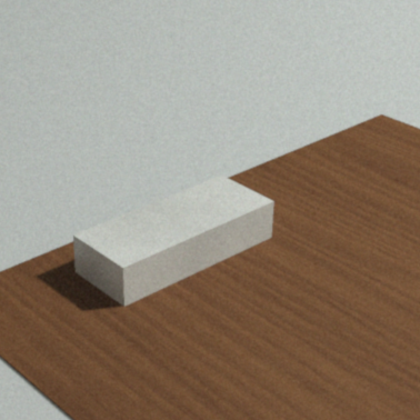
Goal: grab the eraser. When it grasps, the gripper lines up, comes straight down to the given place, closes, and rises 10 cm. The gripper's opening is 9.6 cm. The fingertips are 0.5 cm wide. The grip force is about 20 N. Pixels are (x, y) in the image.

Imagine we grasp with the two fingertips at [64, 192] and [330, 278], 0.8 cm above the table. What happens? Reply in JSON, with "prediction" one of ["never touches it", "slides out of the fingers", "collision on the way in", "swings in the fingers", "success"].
{"prediction": "success"}
